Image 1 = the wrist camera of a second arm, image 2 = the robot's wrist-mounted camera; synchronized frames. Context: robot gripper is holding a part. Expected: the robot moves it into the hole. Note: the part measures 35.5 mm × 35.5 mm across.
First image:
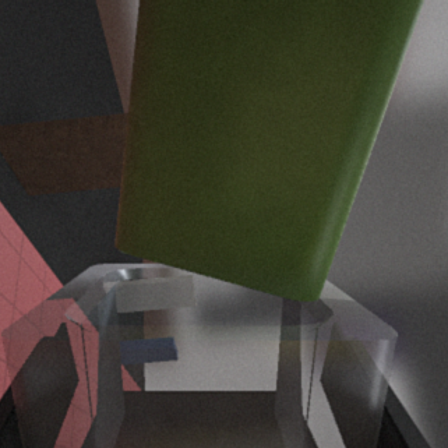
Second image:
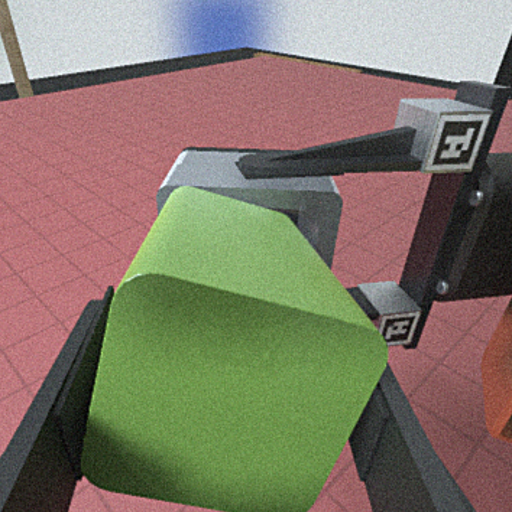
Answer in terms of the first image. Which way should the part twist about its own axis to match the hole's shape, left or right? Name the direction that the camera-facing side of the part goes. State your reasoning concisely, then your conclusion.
Across its tip, its midline runs from (145, 232) to (319, 277)
Matched to the hole, that would run from (139, 236) to (316, 271)
So it's rolled about 15° left
=> right
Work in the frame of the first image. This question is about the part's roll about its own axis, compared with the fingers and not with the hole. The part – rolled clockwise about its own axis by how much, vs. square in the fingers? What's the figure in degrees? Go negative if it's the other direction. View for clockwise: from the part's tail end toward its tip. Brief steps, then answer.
Across its tip, its midline runs from (145, 232) to (319, 277)
Square in the fingers, that would run from (139, 236) to (316, 271)
So it's rolled about 16° clockwise
=> 16
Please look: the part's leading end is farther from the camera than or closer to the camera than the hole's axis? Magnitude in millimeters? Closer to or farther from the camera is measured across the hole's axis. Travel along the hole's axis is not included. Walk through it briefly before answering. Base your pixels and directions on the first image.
The first image: tip at (229, 254), hole at (199, 289)
The second image: tip at (219, 260), hole at (245, 270)
Let g be the gap along the axis, d the offset away from the first image's camera, and s the offset to the right in the first image
s ≈ 5.6 mm
In the first image it looks 6.8 mm out along the axis: 0.97 g + 0.24 d - 0.01 s = 6.8
In the second image it looks -7.7 mm across the axis (right is positive): -1.0 d + 0.02 s = -7.7
Solving: g = 5.1 mm, d = 7.8 mm
=> farther, 7.8 mm
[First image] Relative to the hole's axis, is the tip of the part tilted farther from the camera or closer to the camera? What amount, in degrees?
farther, 5°
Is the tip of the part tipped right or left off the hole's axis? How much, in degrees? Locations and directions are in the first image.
left, 11°
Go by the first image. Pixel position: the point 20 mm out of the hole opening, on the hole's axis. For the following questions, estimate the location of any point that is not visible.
(199, 170)
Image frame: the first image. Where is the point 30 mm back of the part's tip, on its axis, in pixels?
(270, 75)
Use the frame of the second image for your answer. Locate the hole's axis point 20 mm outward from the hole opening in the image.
(243, 308)
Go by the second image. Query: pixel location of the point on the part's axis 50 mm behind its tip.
(223, 350)
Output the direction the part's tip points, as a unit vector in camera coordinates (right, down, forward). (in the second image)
[-0.04, -0.40, 0.92]
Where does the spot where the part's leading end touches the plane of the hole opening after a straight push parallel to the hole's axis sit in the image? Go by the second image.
(220, 251)
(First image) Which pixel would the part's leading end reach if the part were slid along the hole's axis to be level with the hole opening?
(228, 280)
